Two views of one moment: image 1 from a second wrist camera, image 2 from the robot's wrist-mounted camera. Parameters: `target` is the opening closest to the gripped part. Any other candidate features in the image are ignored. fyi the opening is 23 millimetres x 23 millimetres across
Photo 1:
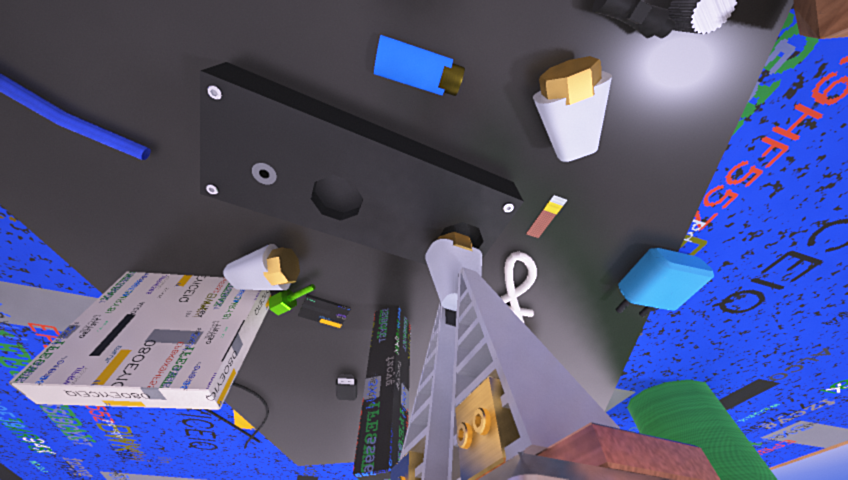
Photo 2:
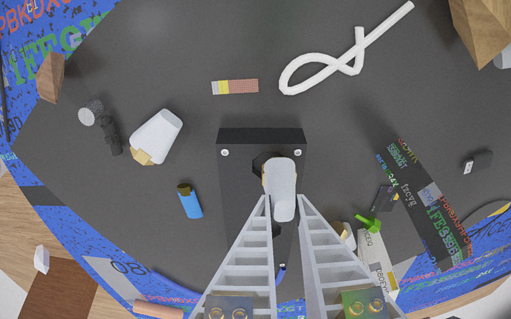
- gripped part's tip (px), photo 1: (452, 247)
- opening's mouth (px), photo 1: (460, 241)
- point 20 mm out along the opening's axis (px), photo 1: (464, 267)
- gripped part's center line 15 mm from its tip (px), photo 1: (455, 267)
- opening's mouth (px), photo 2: (270, 166)
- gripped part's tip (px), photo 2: (277, 169)
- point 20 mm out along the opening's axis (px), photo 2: (271, 187)
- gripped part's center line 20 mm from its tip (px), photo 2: (281, 190)
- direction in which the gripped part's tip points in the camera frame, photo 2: [-0.03, -0.57, 0.82]
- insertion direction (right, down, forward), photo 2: [0.00, -0.59, 0.80]
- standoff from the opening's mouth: 0.5 mm
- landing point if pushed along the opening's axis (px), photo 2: (277, 169)
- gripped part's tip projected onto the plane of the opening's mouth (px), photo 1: (452, 246)
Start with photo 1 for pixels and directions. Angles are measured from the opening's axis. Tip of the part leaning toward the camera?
Yes
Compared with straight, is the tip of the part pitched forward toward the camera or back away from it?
The tip is pitched forward toward the camera.
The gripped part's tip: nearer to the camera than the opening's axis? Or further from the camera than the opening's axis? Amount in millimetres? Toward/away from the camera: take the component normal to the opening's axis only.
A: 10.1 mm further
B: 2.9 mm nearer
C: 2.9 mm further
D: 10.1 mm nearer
C
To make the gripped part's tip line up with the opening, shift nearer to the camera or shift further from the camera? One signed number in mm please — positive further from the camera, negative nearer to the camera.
-2.9
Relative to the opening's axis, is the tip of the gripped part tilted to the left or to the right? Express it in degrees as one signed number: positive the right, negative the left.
0
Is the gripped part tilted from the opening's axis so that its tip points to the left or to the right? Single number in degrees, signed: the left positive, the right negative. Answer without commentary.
0
